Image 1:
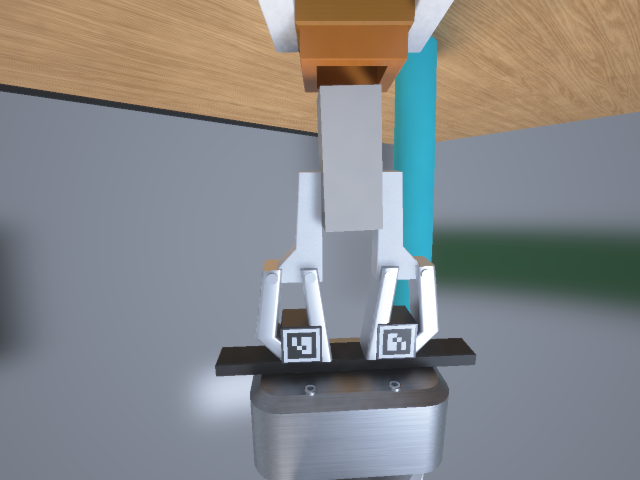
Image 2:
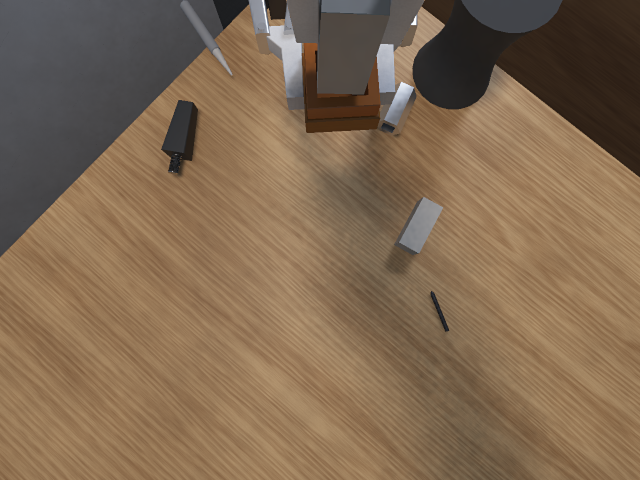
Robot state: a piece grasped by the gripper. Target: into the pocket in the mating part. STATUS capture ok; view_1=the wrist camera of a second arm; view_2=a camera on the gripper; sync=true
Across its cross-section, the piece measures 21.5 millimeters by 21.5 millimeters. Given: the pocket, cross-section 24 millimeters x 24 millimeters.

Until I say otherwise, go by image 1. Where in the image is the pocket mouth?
x=349, y=78

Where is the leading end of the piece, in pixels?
x=346, y=92

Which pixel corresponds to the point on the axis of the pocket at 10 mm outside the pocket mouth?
x=349, y=106

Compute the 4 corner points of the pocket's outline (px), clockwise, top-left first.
x=316, y=66, x=387, y=66, x=376, y=88, x=317, y=88

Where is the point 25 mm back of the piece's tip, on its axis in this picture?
x=348, y=160

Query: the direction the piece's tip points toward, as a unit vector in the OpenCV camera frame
[-0.04, -0.99, -0.16]

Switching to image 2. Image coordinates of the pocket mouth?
x=341, y=72

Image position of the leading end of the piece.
x=340, y=71

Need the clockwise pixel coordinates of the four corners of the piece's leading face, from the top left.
x=317, y=48, x=363, y=49, x=363, y=94, x=316, y=93

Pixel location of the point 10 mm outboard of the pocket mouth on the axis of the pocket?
x=342, y=59

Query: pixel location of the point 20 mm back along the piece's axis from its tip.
x=345, y=44

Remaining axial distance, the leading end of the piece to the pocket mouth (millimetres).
4.5 mm

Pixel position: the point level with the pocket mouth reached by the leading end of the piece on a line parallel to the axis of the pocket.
x=340, y=77

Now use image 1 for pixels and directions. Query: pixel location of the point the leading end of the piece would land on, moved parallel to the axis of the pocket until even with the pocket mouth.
x=346, y=80

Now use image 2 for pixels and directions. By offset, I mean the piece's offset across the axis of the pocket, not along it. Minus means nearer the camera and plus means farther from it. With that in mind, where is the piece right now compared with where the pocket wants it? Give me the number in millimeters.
-2.3 mm

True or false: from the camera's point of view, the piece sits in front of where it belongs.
True

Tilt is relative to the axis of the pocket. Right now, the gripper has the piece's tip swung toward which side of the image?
Left

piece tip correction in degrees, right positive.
2.7

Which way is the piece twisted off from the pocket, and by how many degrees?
Clockwise, 3.7°

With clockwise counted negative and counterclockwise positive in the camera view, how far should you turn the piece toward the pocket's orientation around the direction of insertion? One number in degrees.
+3.7°

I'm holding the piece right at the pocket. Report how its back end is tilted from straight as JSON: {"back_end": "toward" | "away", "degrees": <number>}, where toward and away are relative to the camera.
{"back_end": "toward", "degrees": 2.4}

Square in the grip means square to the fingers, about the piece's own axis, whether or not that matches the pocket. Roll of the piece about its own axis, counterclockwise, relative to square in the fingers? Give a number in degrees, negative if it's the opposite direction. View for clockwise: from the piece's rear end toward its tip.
-0.1
